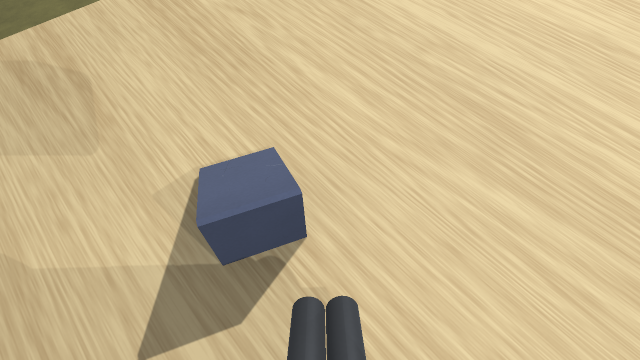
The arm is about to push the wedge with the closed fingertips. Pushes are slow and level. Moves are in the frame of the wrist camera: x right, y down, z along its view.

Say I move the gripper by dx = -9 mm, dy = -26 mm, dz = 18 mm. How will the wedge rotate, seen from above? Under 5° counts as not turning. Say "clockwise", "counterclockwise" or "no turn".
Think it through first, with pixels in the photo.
The push goes from [325, 318] to [293, 207].
In the photo, it goes mostly up.
The center of mass is at [250, 201]. Projected to the push's height, it's at [246, 191].
The push's line passes right of the center of mass.
Pushing up, right of the center of mass, turns it counterclockwise.
Answer: counterclockwise
